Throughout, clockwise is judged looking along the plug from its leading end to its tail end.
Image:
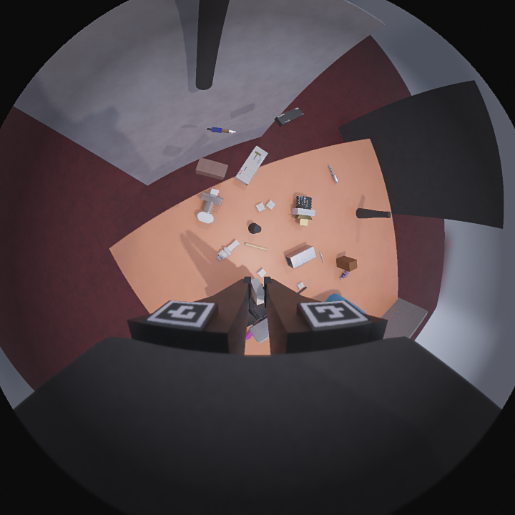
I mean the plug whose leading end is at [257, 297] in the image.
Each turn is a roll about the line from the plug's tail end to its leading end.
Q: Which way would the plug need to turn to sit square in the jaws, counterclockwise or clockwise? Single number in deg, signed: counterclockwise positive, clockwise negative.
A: 20
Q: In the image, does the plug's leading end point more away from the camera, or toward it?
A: away
